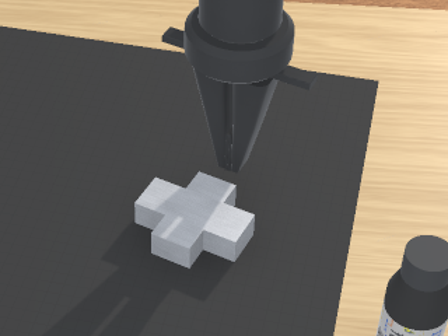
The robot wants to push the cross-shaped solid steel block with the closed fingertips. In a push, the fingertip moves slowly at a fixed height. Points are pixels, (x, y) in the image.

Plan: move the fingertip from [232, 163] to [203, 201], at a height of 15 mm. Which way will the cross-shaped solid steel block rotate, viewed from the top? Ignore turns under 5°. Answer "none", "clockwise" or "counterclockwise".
none
